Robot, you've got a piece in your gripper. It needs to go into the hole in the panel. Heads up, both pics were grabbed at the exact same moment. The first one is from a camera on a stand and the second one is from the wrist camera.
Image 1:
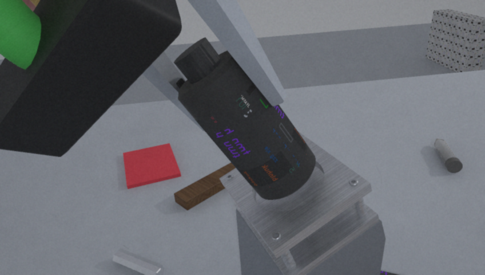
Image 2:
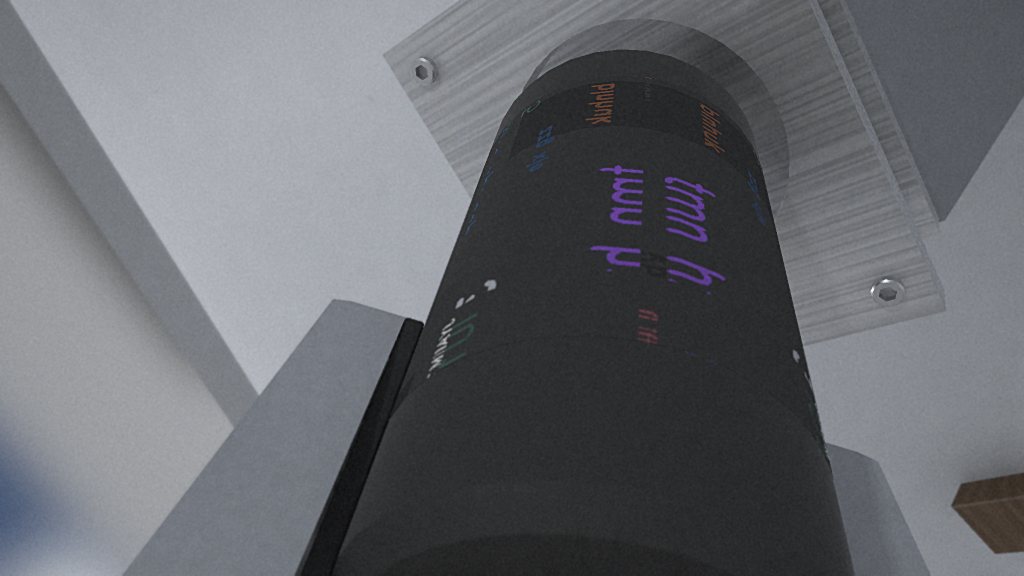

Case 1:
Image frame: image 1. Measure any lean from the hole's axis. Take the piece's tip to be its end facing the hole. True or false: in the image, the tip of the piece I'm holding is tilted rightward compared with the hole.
True
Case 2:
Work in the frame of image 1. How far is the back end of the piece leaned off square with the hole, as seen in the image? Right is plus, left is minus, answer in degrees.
-13°
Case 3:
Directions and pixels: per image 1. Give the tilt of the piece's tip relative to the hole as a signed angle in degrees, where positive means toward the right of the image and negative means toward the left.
+13°
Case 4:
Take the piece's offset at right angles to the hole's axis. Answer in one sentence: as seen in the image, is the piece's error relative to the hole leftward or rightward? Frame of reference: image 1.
Its error is rightward.
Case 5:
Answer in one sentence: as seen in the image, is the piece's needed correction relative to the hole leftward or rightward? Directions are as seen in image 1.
Its needed correction is leftward.
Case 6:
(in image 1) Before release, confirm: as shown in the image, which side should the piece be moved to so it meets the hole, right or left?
Left
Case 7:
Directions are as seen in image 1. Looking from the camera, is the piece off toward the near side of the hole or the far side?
Near side
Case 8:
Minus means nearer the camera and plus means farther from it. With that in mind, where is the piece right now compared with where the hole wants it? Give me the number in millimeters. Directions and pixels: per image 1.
-0.8 mm
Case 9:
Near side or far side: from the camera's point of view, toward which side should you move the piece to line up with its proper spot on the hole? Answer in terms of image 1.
Far side
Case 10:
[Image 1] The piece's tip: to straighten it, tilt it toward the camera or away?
Away, by 9°.
